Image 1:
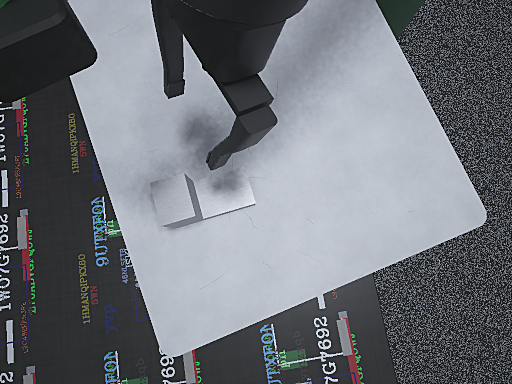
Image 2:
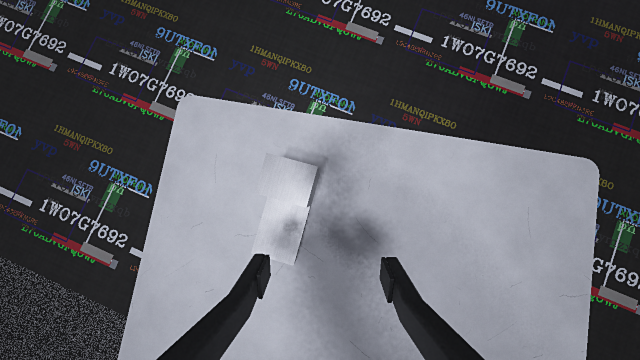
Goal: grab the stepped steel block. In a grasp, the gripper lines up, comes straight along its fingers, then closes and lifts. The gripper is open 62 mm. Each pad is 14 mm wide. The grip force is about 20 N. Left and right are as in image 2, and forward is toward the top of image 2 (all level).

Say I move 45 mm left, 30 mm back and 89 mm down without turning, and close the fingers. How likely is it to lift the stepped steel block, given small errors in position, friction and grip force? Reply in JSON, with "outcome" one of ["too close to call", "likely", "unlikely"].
{"outcome": "unlikely"}
